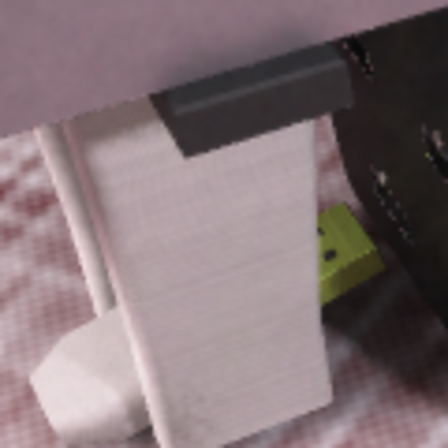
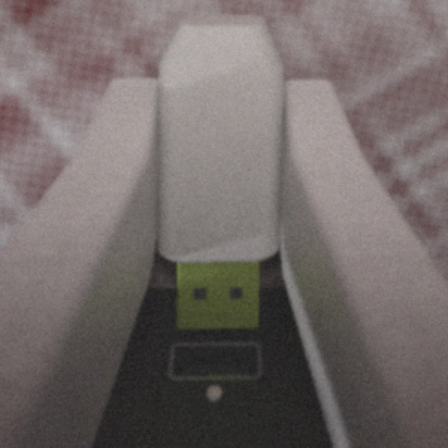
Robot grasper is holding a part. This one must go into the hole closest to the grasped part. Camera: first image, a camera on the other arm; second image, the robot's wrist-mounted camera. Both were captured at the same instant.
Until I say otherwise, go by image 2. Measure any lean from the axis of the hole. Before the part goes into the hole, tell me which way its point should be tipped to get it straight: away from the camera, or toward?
Away

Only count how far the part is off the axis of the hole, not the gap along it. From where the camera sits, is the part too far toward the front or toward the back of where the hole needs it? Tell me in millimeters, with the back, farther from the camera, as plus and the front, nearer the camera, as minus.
+3 mm

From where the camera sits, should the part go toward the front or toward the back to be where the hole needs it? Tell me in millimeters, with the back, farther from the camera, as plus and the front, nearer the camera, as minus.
-3 mm
